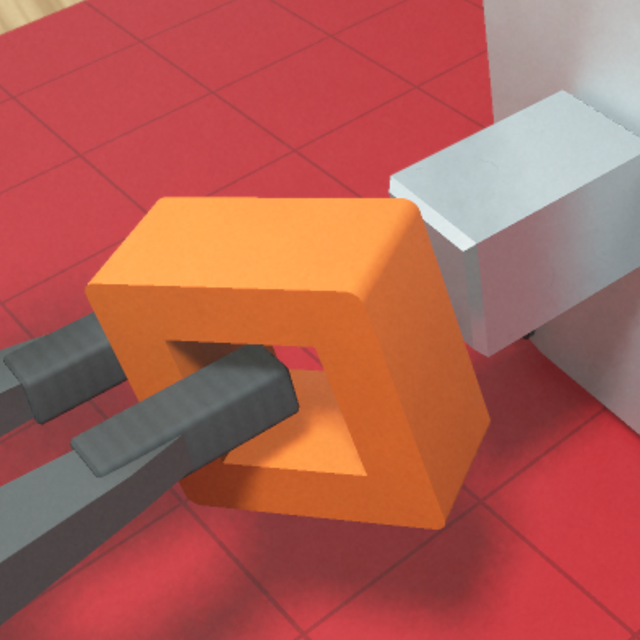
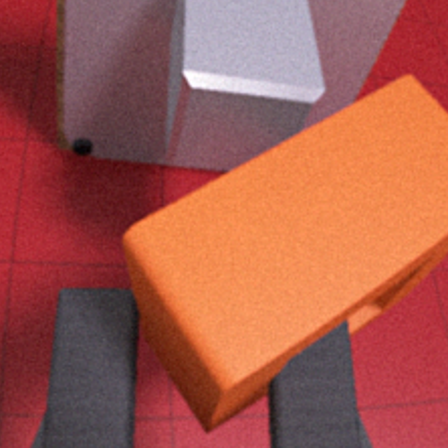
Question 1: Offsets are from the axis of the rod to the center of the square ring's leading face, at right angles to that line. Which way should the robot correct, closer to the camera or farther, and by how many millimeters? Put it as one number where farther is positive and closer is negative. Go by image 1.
+4.3 mm
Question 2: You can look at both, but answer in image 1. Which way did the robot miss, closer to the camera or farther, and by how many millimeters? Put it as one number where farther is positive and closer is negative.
-4.3 mm
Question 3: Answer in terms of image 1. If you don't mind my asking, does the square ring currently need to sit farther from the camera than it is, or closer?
farther
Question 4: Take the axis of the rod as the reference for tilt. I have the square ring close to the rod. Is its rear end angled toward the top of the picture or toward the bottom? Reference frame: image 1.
Bottom
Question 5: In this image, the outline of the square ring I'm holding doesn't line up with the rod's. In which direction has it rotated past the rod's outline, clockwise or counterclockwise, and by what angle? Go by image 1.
Counterclockwise, 10°.
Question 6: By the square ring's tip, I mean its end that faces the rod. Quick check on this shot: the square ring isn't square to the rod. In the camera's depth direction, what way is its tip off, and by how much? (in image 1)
Away from the camera, 25°
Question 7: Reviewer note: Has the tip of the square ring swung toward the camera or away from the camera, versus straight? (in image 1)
The tip has swung 25° away from the camera.
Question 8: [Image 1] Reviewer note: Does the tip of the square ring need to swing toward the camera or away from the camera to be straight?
The tip needs to swing 25° toward the camera.
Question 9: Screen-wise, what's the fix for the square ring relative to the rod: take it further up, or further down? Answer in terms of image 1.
Take it further down on the screen.
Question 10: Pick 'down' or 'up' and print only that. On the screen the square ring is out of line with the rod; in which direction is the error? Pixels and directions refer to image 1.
up
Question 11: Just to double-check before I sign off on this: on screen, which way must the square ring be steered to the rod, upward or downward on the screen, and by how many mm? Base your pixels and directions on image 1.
Downward, 2.0 mm
